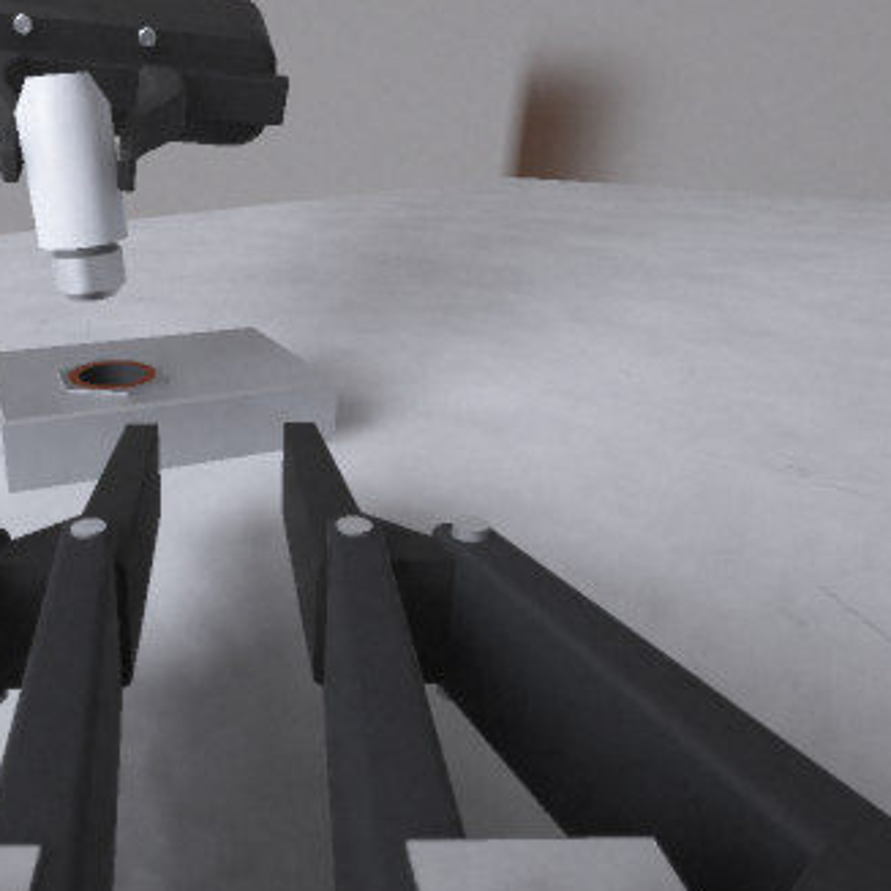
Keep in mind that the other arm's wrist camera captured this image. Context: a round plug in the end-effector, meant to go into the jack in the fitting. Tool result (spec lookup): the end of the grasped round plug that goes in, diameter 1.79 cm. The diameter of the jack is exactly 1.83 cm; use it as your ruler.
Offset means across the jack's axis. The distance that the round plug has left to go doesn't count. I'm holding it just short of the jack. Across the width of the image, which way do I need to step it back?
To the right.
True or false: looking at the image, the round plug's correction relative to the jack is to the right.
True
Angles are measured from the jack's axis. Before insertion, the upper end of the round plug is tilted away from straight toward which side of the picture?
Left
